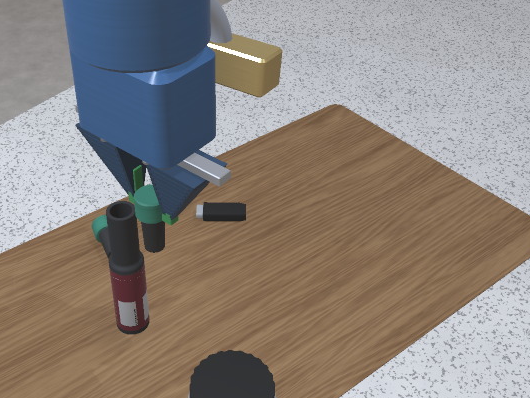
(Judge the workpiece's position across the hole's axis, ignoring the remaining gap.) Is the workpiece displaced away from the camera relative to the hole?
No

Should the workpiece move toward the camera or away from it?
away

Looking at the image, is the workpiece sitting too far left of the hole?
No

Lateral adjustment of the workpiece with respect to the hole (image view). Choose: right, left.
Left

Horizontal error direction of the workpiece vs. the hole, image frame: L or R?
R
